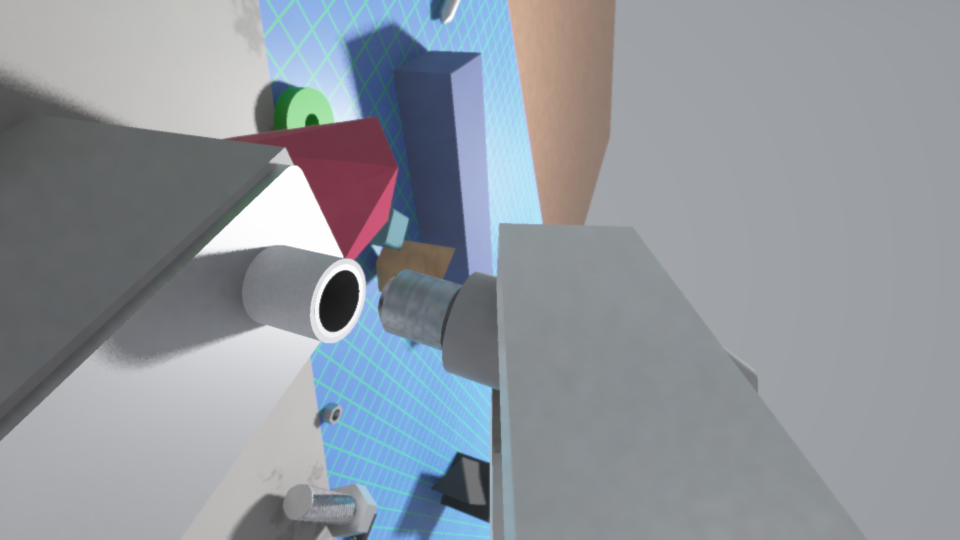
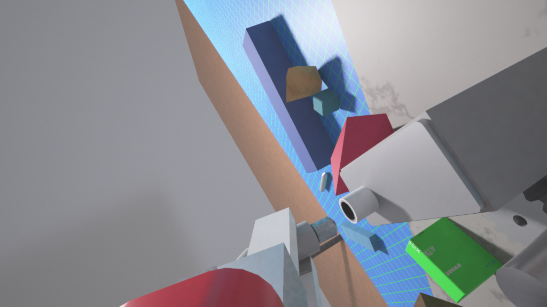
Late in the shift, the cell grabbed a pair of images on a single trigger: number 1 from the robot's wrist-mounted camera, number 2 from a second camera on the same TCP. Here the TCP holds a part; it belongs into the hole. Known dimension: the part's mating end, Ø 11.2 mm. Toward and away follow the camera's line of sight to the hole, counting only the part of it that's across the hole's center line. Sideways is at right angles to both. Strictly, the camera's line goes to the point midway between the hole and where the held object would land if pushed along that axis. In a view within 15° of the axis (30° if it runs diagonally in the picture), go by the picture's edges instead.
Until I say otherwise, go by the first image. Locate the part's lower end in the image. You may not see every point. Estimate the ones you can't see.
(390,298)
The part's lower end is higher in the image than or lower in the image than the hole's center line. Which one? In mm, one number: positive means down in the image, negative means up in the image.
-2.6
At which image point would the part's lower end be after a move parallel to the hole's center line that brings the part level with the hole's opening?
(339,286)
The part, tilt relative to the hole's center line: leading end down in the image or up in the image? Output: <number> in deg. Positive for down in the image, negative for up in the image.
-3
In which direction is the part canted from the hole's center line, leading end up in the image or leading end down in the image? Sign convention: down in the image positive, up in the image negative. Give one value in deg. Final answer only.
-3
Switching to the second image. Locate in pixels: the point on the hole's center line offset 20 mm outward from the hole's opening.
(317,228)
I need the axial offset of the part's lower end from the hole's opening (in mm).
10.6 mm
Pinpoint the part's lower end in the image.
(333,224)
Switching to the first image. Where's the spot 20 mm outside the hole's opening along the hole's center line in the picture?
(438,326)
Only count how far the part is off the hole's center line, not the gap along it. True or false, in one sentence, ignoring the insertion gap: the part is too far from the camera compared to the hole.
False, it is not too far from the camera.
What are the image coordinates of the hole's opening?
(340,301)
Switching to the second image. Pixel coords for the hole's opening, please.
(347,210)
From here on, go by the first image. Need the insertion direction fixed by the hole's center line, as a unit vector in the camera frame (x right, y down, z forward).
[-0.92, -0.19, 0.33]
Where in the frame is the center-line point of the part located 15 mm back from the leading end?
(470,323)
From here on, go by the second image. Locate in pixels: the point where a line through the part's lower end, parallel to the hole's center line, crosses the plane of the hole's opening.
(349,215)
